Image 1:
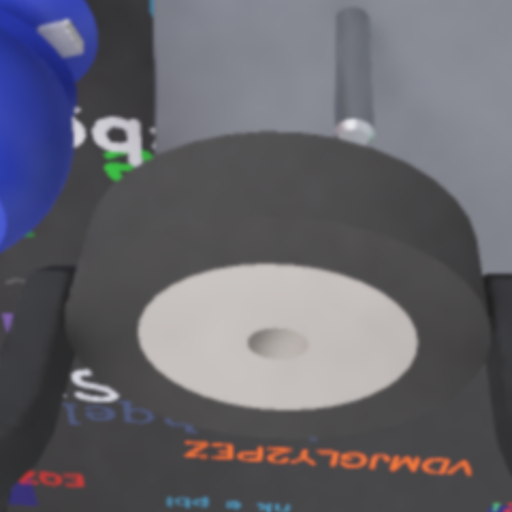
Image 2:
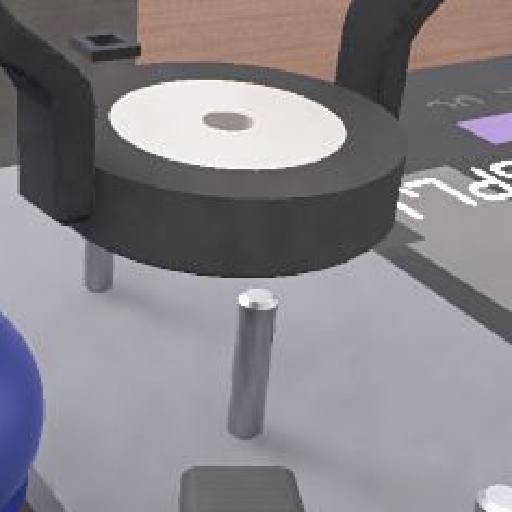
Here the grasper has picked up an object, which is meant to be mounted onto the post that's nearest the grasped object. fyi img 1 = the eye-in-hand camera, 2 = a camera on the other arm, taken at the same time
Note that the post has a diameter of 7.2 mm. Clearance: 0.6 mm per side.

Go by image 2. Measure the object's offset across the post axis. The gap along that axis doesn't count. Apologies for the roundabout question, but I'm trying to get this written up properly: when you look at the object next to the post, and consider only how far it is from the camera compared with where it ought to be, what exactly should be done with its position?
Move it farther from the camera
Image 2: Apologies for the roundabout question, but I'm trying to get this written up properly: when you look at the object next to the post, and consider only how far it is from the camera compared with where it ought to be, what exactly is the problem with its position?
It's too close to the camera
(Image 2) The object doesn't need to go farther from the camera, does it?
Yes, it does.
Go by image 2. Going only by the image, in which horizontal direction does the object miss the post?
Leftward
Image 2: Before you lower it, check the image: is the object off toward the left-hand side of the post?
Yes
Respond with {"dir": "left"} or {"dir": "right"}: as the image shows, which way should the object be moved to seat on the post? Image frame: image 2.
{"dir": "right"}
